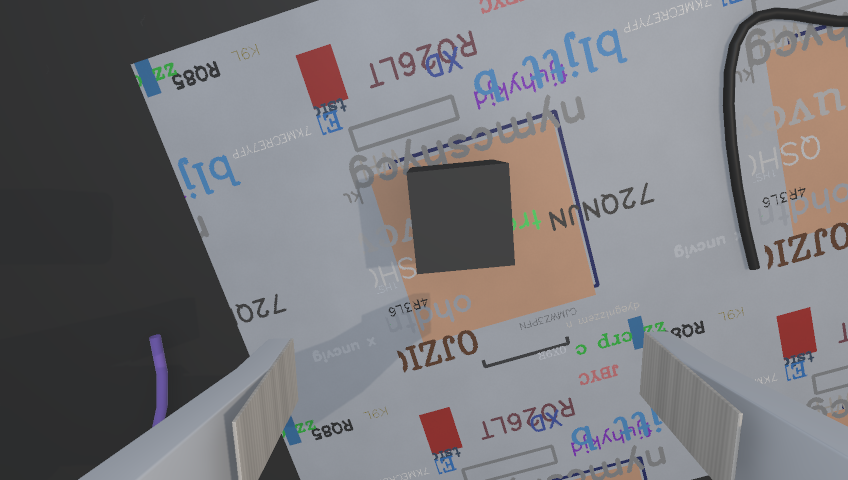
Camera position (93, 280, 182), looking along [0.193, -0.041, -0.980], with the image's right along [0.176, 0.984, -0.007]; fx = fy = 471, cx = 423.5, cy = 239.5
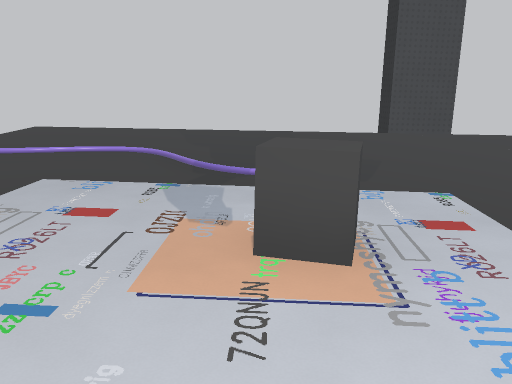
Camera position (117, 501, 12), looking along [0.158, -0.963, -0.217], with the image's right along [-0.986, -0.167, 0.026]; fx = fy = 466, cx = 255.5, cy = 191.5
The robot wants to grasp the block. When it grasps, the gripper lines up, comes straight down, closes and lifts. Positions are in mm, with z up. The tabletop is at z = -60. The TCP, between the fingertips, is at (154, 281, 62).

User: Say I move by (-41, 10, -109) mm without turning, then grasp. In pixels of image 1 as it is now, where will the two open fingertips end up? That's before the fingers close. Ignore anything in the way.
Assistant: (357, 184) and (554, 179)

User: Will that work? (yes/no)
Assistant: yes
